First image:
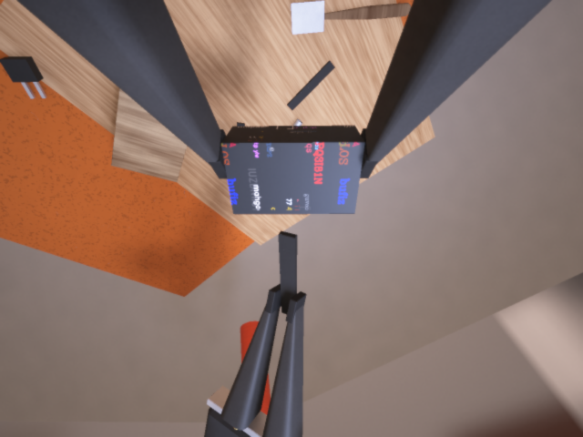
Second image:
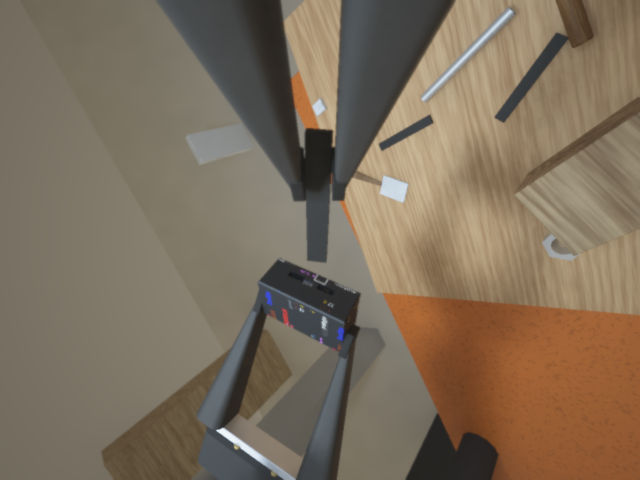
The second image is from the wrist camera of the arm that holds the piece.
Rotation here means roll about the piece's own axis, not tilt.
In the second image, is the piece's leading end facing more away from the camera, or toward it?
Away

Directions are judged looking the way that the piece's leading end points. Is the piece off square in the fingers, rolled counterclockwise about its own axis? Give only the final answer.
No

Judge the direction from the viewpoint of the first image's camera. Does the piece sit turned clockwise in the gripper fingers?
No
